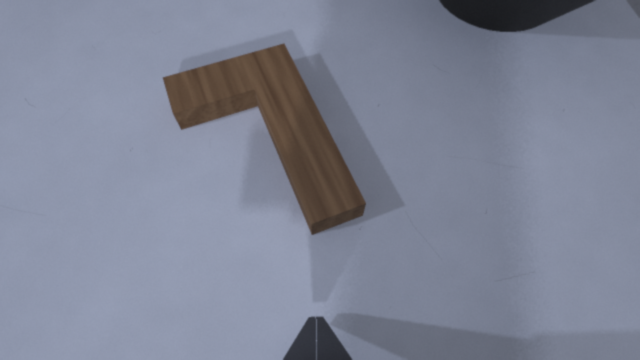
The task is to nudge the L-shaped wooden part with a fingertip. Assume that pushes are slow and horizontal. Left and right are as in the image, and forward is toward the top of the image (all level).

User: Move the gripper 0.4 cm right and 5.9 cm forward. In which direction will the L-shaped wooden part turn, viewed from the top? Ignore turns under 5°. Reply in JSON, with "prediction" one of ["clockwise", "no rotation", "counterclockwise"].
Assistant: {"prediction": "counterclockwise"}
